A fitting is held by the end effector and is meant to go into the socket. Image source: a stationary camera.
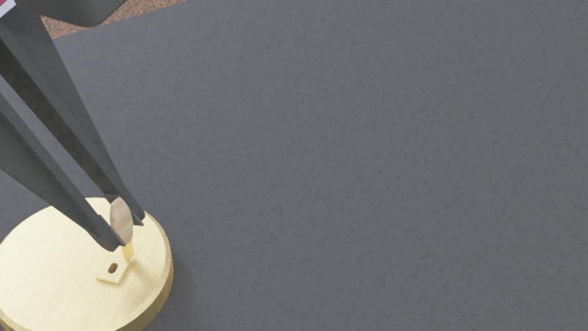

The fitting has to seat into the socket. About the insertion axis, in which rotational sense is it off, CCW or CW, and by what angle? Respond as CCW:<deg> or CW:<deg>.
CW:18
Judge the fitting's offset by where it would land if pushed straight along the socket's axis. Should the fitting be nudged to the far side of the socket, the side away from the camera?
No
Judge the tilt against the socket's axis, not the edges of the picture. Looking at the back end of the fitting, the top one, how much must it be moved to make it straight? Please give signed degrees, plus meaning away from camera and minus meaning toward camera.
-4°
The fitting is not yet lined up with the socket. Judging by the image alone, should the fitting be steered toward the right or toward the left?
Toward the left
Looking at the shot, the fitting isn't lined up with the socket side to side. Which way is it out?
Right
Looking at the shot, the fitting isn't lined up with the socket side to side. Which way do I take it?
Left
